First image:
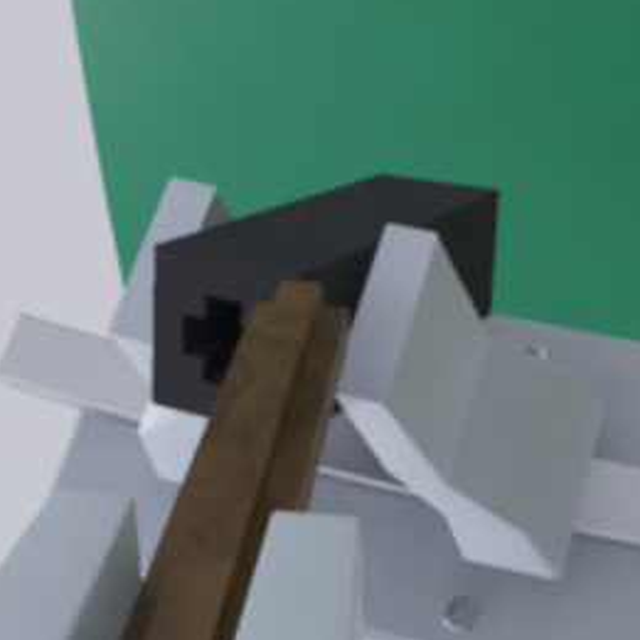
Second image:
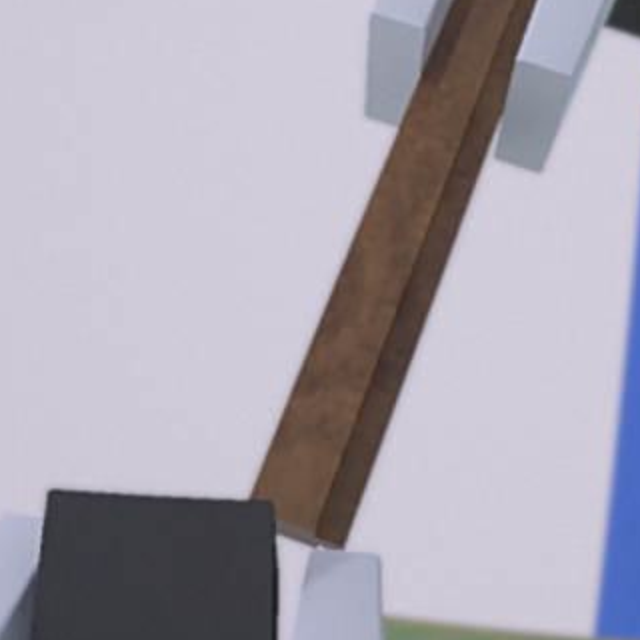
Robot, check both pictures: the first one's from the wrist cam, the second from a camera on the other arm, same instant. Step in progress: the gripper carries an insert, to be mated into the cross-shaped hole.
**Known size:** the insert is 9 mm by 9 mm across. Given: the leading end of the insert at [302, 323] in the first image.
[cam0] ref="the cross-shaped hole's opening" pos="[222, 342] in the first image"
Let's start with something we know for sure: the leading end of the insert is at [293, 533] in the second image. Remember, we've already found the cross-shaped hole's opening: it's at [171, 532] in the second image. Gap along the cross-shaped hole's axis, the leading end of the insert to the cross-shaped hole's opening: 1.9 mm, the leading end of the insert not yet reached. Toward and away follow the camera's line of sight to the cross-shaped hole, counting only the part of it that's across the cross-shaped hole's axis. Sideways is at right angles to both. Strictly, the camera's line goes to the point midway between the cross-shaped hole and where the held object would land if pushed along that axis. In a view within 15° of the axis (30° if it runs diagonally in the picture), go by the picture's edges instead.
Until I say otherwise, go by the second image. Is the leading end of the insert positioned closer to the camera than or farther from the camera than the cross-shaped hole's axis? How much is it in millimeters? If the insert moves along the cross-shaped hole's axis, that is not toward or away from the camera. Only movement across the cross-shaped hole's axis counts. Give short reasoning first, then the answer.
The second image: leading end at [293, 533], cross-shaped hole at [171, 532]
The first image: leading end at [302, 323], cross-shaped hole at [222, 342]
Let g be the gap along the axis, d the offset away from the second image's camera, and s the offset to the right in the second image
s ≈ 10.3 mm
In the second image it looks 0.8 mm out along the axis: 0.94 g - 0.33 d + 0.02 s = 0.8
In the first image it looks 1.6 mm across the axis (down is positive): -0.89 d + 0.46 s = 1.6
Solving: g = 1.9 mm, d = 3.5 mm
Answer: Farther, 3.5 mm

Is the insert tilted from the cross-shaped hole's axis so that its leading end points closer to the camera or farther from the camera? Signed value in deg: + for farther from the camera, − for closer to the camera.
+12

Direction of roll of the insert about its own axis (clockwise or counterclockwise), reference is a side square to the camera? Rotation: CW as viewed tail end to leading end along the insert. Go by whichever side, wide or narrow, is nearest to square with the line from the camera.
Clockwise

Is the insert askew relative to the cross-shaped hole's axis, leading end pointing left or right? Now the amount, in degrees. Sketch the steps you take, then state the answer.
Leading end at [293, 533]
50 mm back along its center line: [469, 77]
If it were straight, that would be at [310, 97]
The difference has a component of 147.0 px right
At about 9.26 px/mm, that's 147.0 / 9.26 = 15.9 mm
Its tail end leans asin(15.9 / 50) = 19° that way, so its leading end points left
Answer: Left, 19°
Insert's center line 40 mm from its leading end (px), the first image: [226, 558]
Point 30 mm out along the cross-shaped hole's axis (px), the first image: [42, 422]
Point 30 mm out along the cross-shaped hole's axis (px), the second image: [197, 234]
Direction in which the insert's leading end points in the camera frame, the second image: [-0.28, 0.81, -0.52]
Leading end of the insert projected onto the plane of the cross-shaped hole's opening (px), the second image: [293, 554]
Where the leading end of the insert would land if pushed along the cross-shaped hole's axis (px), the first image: [311, 319]

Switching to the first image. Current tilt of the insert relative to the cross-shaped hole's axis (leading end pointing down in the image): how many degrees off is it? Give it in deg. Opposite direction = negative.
-19

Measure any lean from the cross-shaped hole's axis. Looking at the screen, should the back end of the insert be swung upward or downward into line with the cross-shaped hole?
upward
